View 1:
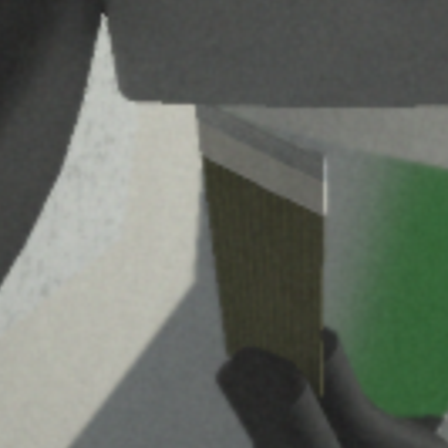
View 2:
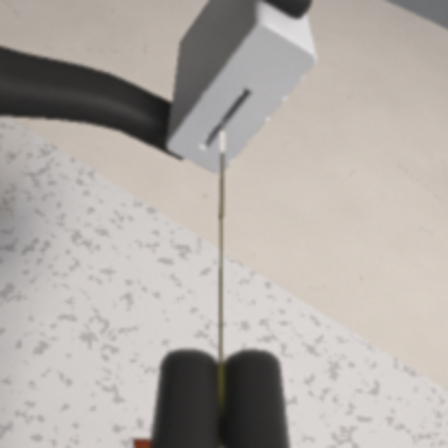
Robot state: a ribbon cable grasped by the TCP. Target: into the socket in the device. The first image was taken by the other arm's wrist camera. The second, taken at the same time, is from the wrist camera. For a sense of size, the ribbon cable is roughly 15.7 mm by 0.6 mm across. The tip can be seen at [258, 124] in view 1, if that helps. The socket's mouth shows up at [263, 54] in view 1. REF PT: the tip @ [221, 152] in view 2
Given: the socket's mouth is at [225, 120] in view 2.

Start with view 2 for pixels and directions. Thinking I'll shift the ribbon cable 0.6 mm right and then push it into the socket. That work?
No. Roll the ribbon cable 31° clockwise, as seen from its tail end. Then make that move, and slide it straight in.

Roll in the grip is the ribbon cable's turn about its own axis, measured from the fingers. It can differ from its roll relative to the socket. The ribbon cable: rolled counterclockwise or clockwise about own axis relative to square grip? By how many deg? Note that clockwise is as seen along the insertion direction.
1° clockwise

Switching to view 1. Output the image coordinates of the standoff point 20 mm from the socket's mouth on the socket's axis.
[268, 181]

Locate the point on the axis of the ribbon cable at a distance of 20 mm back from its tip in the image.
[263, 233]

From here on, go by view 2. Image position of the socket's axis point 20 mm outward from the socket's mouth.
[225, 184]

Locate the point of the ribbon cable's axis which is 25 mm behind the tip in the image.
[221, 248]

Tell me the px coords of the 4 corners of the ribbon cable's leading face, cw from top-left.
[221, 118], [224, 118], [222, 184], [219, 183]

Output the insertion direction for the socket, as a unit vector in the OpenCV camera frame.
[0.00, -0.69, 0.72]

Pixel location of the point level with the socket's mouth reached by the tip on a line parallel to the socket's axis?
[222, 122]

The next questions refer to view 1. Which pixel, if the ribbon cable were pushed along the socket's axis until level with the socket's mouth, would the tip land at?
[254, 56]
